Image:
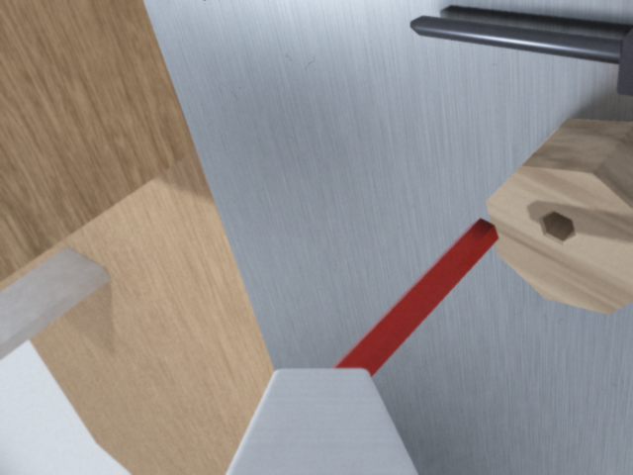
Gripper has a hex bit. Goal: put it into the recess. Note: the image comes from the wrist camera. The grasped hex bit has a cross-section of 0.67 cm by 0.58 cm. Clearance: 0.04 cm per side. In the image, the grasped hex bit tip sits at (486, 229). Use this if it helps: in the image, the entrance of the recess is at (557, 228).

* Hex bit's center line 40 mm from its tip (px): (371, 351)
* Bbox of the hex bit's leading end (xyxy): [474, 218, 497, 240]
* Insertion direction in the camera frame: [0.65, -0.56, 0.51]
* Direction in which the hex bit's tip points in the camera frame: [0.66, -0.56, 0.51]
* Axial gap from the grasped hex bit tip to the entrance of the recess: 9 mm
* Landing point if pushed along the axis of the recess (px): (507, 207)
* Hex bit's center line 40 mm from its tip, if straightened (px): (372, 351)

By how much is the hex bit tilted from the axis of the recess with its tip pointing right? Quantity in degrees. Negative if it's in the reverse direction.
0

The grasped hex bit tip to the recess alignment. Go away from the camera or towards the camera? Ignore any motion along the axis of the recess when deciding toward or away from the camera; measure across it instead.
Towards

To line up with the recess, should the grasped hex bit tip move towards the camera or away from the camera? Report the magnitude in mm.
Towards, 5 mm
